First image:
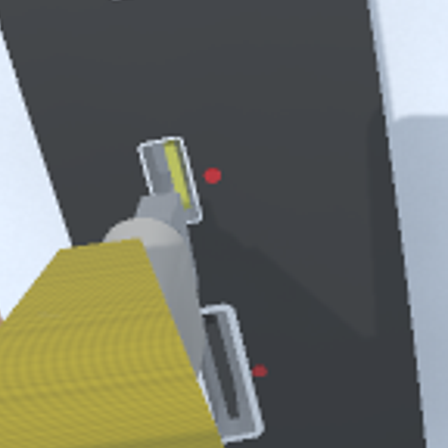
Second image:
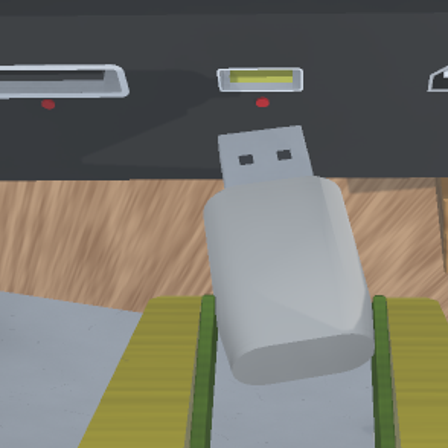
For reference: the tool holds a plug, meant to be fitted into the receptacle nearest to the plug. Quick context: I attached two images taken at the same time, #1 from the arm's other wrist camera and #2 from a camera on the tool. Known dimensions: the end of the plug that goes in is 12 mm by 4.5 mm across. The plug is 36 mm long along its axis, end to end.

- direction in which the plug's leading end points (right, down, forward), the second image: [-0.18, -0.70, 0.69]
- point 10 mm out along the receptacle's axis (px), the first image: (175, 231)
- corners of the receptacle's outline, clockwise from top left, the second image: (218, 70), (300, 69), (301, 89), (221, 90)
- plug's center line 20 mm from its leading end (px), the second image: (281, 248)
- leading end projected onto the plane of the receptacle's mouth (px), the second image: (262, 77)
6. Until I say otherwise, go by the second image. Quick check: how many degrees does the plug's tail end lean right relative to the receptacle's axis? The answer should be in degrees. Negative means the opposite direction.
10
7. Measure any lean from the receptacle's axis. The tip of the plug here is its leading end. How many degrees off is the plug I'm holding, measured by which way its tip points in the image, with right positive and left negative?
-10°
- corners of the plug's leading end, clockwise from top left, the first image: (141, 195), (180, 191), (198, 283), (160, 287)
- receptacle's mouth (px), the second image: (260, 79)
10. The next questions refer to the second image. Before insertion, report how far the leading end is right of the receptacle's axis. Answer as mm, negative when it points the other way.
0.2
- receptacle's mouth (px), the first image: (170, 183)
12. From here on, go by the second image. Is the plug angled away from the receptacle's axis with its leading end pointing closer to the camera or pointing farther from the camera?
farther
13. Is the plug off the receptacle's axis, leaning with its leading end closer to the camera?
no
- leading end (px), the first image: (170, 240)
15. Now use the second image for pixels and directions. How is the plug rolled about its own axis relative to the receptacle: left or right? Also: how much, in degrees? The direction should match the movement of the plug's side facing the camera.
2° right
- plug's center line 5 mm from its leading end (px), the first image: (164, 261)
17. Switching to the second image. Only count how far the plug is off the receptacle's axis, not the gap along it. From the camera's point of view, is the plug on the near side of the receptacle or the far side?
The near side.
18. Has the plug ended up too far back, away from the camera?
No
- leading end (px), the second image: (259, 140)
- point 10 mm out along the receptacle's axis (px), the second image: (258, 132)
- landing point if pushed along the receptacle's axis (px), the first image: (165, 182)
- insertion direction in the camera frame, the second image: [-0.01, -0.81, 0.59]
